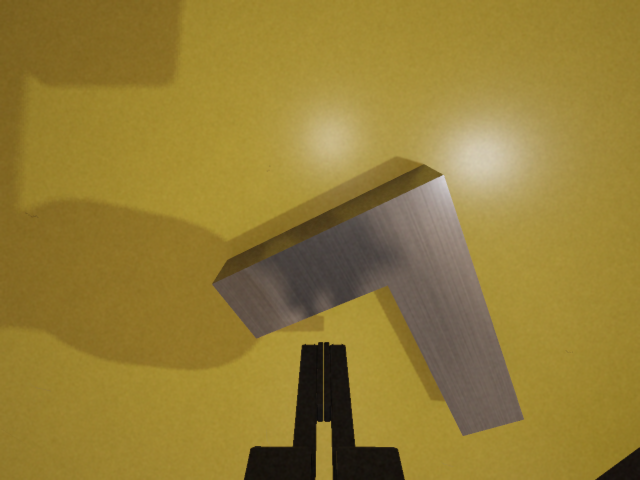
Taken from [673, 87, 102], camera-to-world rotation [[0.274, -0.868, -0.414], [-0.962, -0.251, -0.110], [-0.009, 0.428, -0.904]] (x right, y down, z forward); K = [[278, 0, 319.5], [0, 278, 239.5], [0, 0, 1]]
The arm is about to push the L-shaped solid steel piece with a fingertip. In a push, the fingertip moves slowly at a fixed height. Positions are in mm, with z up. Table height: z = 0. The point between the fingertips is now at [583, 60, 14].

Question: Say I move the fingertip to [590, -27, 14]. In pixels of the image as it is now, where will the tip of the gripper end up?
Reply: [511, 377]

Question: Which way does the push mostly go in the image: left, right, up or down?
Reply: right

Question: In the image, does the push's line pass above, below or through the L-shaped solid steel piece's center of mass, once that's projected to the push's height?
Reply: Below it

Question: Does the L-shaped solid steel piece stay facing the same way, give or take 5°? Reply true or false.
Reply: false

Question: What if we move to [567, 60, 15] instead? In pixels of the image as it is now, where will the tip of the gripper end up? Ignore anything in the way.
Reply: [314, 374]

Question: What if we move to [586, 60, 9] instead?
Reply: [325, 334]

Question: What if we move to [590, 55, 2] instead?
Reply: [338, 320]

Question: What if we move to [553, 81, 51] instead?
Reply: [242, 478]
